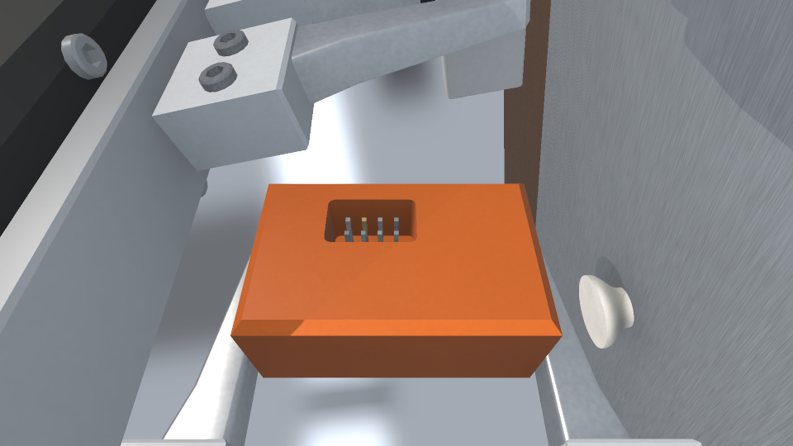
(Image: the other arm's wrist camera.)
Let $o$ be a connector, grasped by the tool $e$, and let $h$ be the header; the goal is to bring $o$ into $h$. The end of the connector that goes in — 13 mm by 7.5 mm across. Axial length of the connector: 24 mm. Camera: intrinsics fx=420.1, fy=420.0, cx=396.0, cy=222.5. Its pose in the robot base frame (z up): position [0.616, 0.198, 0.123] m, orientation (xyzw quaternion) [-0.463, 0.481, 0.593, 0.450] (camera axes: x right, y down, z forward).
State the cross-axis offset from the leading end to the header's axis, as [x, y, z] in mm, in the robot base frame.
[-16.0, -20.9, 20.2]
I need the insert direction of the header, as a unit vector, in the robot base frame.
[-0.69, 0.70, 0.18]
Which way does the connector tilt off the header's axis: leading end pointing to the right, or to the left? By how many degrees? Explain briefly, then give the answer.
Leading end at (481, 81)
10 mm back along its center line: (480, 28)
If it were straight, that would be at (491, 26)
The difference has a component of 11.2 px to the left
At about 6.29 px/mm, that's 11.2 / 6.29 = 1.8 mm
Its tail end leans asin(1.8 / 10) = 10° that way, so its leading end points to the right
=> right, 10 degrees
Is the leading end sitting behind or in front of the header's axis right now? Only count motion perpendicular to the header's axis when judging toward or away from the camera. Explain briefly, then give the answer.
Leading end at (481, 81), header at (371, 219)
Gap along the axis ≈ 5.5 mm
Pushed straight in, it lands at (476, 107)
Its miss has a component of 118.9 px away from the viewer
Scale that way ≈ 4.08 px/mm
Offset = 118.9 / 4.08 = 29.1 mm
=> behind
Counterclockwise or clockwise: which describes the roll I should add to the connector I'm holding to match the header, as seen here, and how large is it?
Clockwise, 2°.
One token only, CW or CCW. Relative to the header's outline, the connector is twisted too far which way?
CCW
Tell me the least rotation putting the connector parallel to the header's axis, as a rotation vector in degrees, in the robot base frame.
[7, 7, 0]
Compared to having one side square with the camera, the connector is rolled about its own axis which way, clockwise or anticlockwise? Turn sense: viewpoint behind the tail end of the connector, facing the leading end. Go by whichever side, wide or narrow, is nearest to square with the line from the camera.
anticlockwise
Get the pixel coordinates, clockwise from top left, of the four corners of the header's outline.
(328, 199), (415, 199), (417, 241), (323, 241)
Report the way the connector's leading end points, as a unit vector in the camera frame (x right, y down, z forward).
[0.18, 0.59, 0.79]
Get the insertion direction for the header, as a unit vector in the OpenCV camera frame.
[0.00, 0.61, 0.79]
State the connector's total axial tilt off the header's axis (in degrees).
10 degrees
